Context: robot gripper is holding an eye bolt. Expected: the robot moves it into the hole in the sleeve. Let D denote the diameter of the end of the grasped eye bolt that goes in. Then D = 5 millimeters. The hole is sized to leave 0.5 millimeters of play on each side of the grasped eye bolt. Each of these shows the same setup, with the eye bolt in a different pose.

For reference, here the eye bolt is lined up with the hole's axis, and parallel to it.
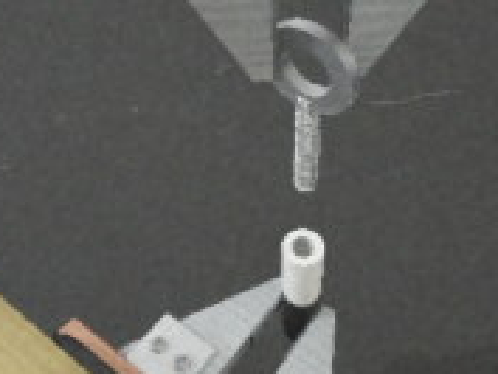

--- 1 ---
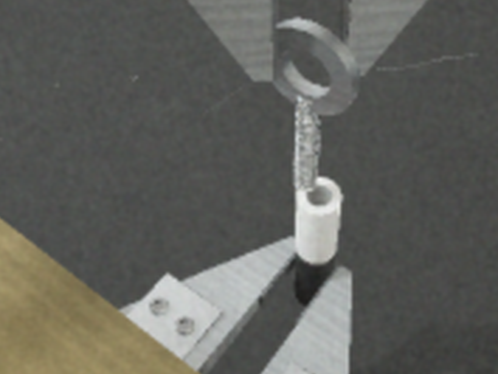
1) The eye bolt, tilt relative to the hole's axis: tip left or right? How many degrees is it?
0°
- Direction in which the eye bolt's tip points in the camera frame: [0.05, 0.71, 0.70]

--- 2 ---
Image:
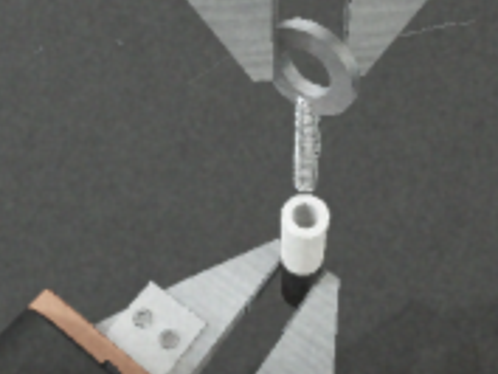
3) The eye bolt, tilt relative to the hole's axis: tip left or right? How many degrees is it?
1° right
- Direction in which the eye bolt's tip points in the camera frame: [0.05, 0.71, 0.70]

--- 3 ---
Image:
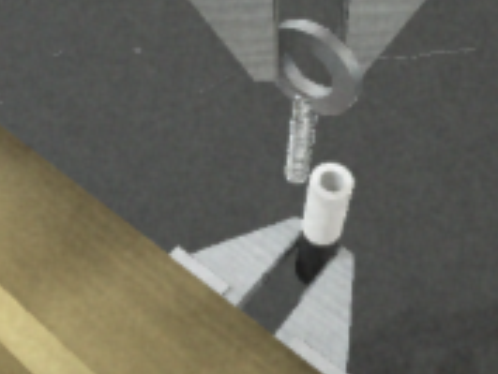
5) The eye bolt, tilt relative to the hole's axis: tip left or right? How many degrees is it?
0°
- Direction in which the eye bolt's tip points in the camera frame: [-0.01, 0.67, 0.74]

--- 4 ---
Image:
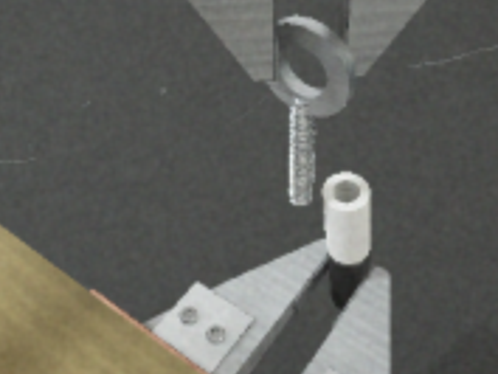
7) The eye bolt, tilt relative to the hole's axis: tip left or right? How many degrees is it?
6° left
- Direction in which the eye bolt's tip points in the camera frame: [0.03, 0.79, 0.61]

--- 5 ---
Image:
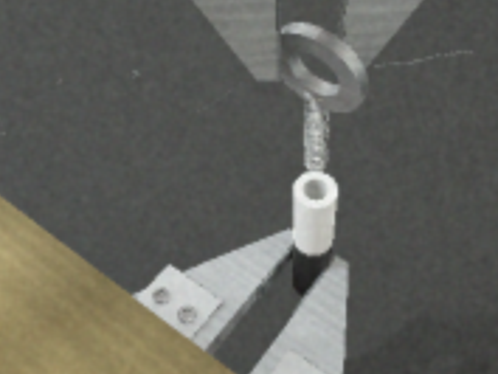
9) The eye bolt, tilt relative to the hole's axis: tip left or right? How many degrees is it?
1° right
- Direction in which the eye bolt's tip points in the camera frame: [0.08, 0.60, 0.80]

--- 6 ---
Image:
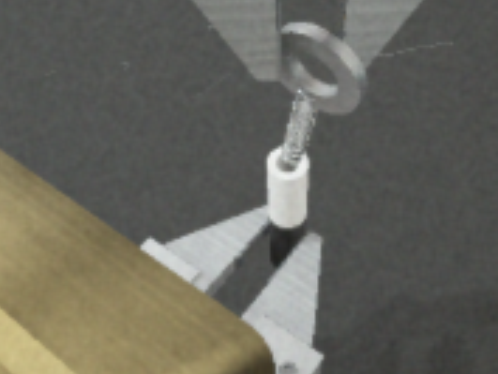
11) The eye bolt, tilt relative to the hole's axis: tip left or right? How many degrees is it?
7° left
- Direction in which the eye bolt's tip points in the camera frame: [-0.06, 0.55, 0.84]
